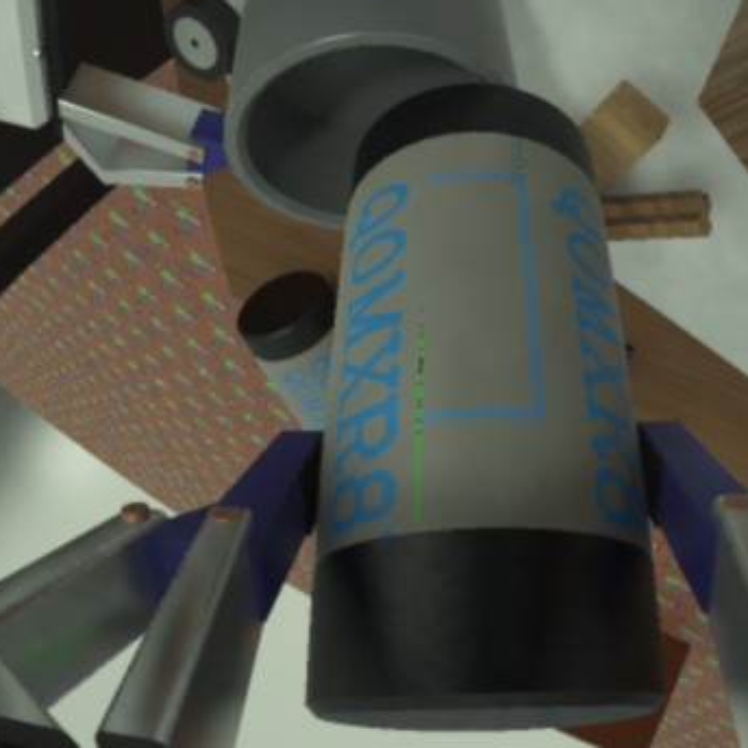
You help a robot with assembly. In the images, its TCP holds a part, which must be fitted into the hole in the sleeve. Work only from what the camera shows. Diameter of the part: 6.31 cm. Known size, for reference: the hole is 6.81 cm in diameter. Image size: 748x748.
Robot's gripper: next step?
Tilt the part's rear end 4 degrees right and 8 degrees farther from the camera, pivoting on its leading end. Shift the part 25.2 mm left and 8.0 mm closer to the camera. Then push it straight in.
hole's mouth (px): [375, 148]
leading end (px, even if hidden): [473, 173]
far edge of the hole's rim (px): [387, 222]
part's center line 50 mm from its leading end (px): [477, 329]
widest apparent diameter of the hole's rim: 261 px
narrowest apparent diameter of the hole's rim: 170 px
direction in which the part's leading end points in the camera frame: [-0.01, -0.81, 0.59]
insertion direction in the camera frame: [-0.09, -0.88, 0.47]
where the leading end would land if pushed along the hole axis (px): [471, 159]
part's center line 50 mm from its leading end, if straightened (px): [494, 344]
